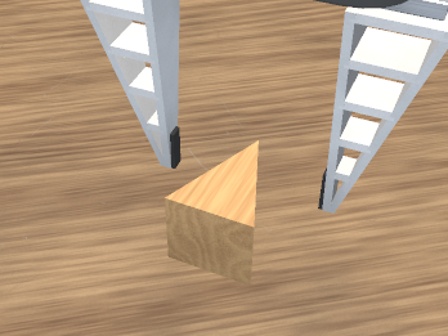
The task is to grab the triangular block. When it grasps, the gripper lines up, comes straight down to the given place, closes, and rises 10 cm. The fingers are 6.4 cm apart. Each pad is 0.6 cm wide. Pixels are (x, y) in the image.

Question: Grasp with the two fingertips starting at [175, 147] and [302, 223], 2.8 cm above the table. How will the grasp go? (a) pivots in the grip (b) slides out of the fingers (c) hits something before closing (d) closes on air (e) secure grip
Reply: e
